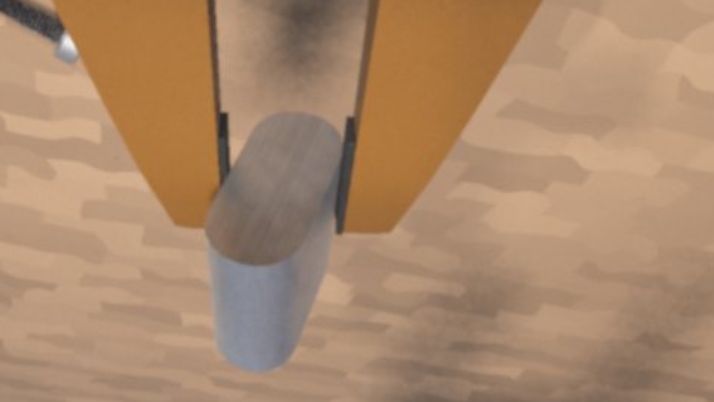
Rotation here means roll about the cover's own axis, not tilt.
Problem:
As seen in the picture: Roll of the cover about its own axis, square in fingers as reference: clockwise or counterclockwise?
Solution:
clockwise
